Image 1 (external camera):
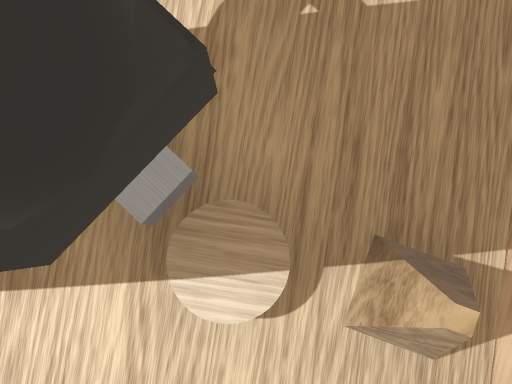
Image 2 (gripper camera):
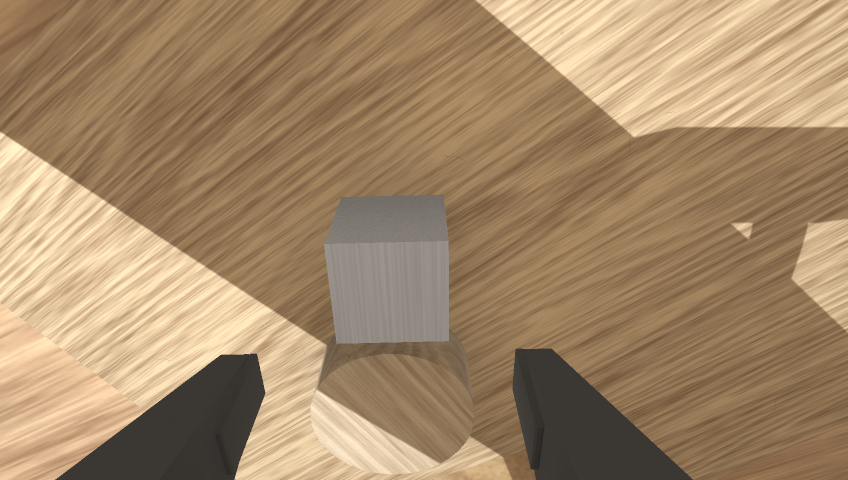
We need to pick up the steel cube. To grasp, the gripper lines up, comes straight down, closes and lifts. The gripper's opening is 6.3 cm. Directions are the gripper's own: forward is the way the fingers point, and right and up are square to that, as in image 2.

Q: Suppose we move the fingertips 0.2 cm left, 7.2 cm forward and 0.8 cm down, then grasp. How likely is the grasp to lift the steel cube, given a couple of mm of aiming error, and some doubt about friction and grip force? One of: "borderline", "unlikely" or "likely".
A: likely

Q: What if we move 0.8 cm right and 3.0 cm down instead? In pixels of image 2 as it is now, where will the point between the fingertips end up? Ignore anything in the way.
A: (422, 453)

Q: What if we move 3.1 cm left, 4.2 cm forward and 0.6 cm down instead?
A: (303, 299)
